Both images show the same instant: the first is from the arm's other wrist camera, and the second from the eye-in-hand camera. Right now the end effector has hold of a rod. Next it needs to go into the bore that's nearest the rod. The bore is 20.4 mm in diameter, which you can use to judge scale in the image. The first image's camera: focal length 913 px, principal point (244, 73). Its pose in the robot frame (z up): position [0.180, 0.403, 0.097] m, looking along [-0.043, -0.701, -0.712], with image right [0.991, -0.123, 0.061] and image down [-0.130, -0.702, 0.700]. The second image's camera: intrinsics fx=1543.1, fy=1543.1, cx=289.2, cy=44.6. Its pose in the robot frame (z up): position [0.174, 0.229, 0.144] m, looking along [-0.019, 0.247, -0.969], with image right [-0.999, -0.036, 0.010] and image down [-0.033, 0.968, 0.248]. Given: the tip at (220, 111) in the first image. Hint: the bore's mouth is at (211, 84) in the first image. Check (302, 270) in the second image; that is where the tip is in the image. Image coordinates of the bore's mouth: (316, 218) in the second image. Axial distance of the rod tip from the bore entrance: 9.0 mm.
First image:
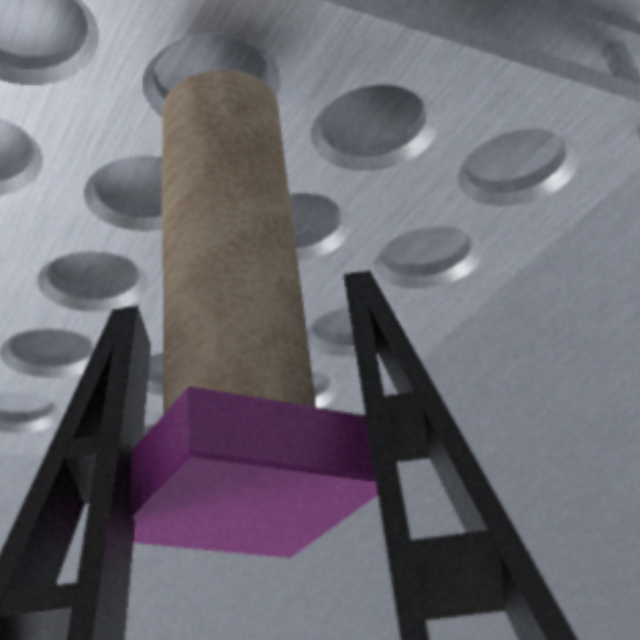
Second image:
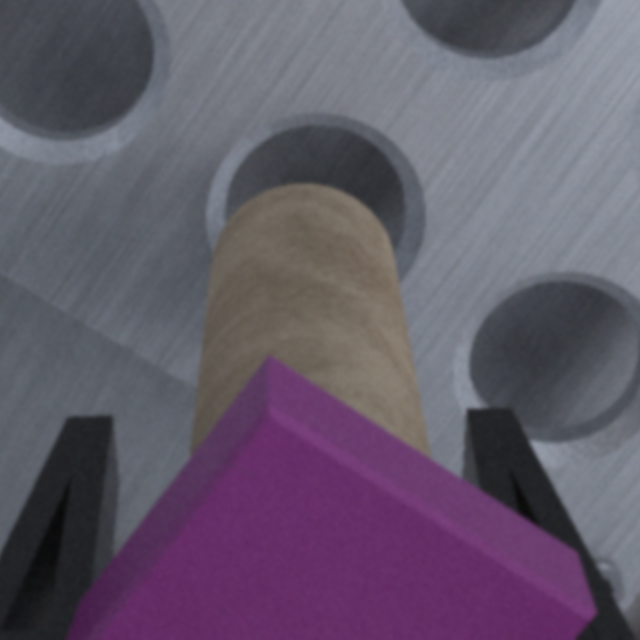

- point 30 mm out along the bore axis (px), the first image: (218, 223)
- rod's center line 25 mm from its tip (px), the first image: (228, 233)
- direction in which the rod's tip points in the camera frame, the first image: [-0.07, -0.70, 0.71]
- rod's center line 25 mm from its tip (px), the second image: (306, 379)
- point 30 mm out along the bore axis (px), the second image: (325, 334)
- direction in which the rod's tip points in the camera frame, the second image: [-0.01, -0.25, 0.97]
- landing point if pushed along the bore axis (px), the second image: (301, 239)
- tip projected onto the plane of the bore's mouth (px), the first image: (218, 73)

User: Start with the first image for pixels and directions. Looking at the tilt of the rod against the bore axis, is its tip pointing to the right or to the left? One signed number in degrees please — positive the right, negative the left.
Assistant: 0

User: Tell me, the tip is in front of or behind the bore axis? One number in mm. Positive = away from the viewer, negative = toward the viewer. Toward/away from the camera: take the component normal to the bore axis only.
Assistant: -2.7

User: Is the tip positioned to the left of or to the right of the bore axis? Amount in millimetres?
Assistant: 1.3 mm right

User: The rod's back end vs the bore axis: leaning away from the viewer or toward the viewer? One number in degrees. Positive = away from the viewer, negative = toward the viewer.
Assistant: 0

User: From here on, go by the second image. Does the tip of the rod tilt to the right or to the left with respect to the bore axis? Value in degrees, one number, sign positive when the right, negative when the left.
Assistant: 0

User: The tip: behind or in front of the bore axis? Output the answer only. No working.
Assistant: behind

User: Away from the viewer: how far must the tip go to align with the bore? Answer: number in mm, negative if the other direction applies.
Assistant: -2.4
